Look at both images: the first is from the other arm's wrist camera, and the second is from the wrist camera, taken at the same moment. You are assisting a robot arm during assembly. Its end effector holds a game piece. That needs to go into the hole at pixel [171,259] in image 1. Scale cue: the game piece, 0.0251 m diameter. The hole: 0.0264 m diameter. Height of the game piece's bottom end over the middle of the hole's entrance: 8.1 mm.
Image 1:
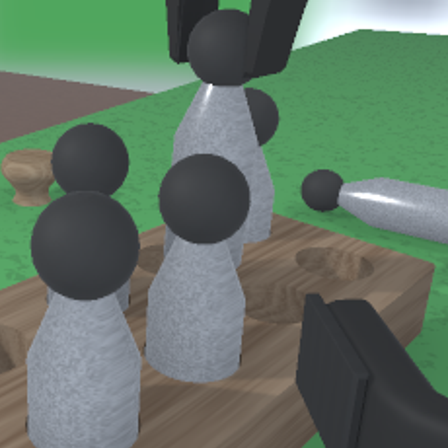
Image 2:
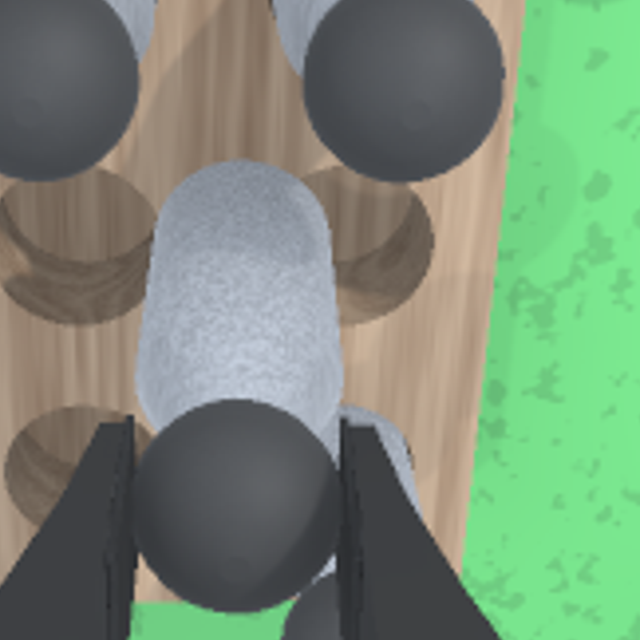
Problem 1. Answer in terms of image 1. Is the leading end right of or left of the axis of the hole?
Right
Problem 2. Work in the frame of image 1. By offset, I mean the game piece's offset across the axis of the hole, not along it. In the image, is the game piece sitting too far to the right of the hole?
Yes
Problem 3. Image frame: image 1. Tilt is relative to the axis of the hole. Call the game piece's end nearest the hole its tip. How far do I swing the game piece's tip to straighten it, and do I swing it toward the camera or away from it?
2°, toward the camera
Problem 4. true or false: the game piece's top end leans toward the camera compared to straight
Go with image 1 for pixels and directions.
true
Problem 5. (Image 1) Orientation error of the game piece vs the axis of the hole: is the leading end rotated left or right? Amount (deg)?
2° left
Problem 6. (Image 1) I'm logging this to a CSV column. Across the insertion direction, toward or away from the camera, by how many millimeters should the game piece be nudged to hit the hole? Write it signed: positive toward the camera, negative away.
-13.2
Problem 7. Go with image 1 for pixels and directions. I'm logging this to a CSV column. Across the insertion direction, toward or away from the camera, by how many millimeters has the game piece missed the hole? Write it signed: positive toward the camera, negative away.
13.2
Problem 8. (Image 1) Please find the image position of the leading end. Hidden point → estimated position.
[201, 257]
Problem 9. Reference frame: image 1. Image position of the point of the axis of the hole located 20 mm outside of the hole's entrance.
[174, 206]
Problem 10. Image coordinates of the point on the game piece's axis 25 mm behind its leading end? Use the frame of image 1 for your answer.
[210, 186]
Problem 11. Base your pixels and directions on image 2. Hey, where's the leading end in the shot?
[242, 241]
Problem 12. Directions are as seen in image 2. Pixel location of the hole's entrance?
[346, 247]
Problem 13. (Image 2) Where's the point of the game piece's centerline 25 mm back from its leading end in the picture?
[240, 321]
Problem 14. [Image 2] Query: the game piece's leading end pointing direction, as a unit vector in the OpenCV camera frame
[0.00, -0.52, 0.86]
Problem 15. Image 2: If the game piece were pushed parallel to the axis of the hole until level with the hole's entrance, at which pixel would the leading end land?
[240, 219]
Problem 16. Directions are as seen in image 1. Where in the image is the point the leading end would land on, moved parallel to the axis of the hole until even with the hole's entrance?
[200, 279]
